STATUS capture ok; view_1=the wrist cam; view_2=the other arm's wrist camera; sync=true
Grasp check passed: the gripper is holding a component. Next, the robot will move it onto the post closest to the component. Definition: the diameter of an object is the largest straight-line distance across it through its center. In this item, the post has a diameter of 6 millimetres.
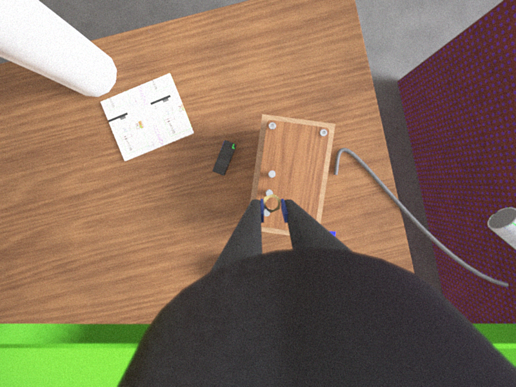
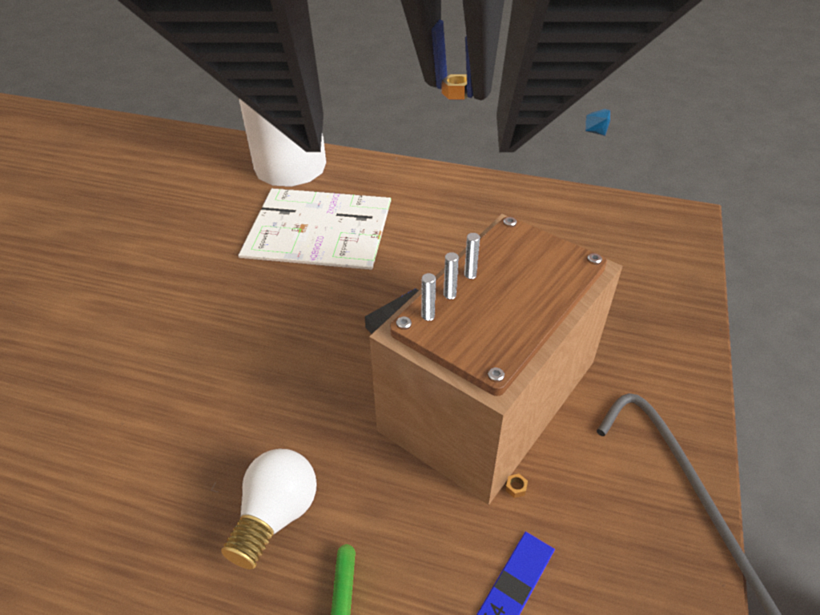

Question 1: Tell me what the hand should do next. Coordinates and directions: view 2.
Tilt the component's rear end 3.1° right and 4.2° closer to the camera, pivoting on its leading end. Move the component 0.8 mm right and 2.4 mm farther from the camera. Then slide it straight on.
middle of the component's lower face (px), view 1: (272, 203)
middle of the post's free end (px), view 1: (269, 193)
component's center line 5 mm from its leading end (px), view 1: (271, 203)
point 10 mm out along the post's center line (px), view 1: (269, 194)
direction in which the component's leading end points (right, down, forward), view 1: [0.10, 0.00, 0.99]
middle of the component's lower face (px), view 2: (457, 94)
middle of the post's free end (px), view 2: (451, 256)
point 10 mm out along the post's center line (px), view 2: (452, 238)
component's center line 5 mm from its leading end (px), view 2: (457, 80)
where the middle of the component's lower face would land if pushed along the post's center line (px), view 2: (449, 260)
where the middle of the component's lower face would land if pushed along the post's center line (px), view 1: (269, 196)
